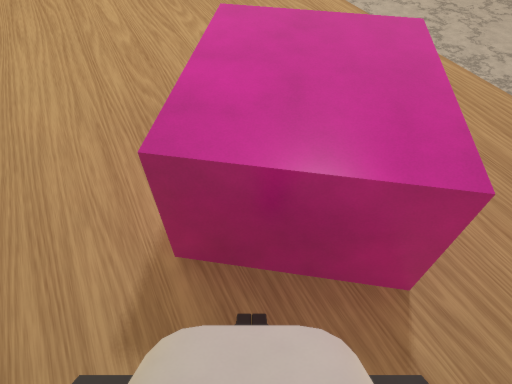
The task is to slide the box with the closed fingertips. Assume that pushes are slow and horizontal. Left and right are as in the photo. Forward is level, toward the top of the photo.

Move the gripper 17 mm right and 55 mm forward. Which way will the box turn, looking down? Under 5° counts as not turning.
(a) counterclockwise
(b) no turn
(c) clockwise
b

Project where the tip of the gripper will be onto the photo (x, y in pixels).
[280, 228]

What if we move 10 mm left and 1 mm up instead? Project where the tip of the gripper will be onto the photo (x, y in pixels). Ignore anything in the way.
[229, 323]

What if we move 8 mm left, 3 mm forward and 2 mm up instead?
[234, 317]

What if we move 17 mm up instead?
[251, 311]

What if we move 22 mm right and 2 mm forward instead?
[298, 321]

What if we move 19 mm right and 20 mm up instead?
[296, 309]
